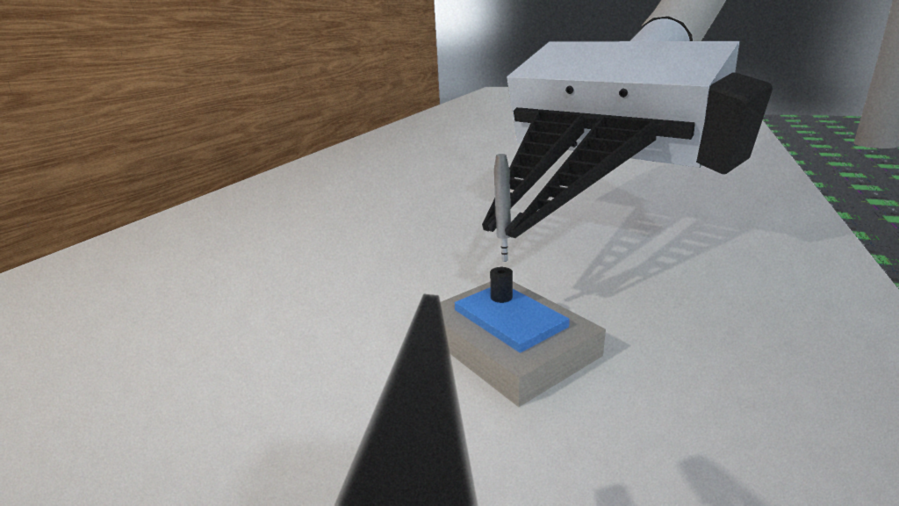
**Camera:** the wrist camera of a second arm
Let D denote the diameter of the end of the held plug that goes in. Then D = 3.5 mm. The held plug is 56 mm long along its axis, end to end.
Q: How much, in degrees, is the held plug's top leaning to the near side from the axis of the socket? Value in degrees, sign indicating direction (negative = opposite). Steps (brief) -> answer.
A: If it were straight, the held plug would be seen about 64° from end-on
It's seen about 65° from end-on
Its top leans 65 - 64 = 1° to the far side, so its tip points to the near side
Answer: -1
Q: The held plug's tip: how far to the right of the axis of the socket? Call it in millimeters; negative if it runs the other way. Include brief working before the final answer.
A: Tip at [504, 260], socket at [501, 271]
Gap along the axis ≈ 2.9 mm
Pushed straight in, it lands at [504, 266]
Its miss has a component of 3.5 px right
Scale that way ≈ 1.94 px/mm
Offset = 3.5 / 1.94 = 1.8 mm
Answer: 1.8
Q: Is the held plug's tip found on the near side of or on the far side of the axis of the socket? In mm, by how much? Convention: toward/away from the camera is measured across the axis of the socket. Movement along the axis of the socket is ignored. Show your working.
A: Tip at [504, 260], socket at [501, 271]
Gap along the axis ≈ 2.9 mm
Pushed straight in, it lands at [504, 266]
Its miss has a component of 5.8 px to the far side
Scale that way ≈ 0.87 px/mm
Offset = 5.8 / 0.87 = 6.7 mm
Answer: Far side, 6.7 mm
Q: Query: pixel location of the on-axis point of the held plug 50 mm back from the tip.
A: [501, 166]
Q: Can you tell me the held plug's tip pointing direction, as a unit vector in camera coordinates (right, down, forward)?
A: [0.08, 0.91, 0.40]
